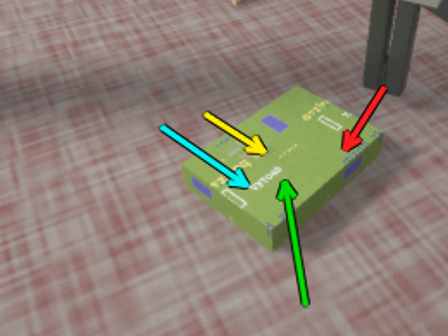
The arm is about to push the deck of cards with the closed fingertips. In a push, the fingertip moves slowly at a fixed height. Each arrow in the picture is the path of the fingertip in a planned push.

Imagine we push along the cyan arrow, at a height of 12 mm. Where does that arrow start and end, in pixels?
From (162, 127) to (245, 184)

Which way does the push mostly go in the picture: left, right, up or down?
right

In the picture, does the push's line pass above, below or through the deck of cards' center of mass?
Below it

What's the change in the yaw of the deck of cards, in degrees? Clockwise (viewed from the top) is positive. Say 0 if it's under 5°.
-37
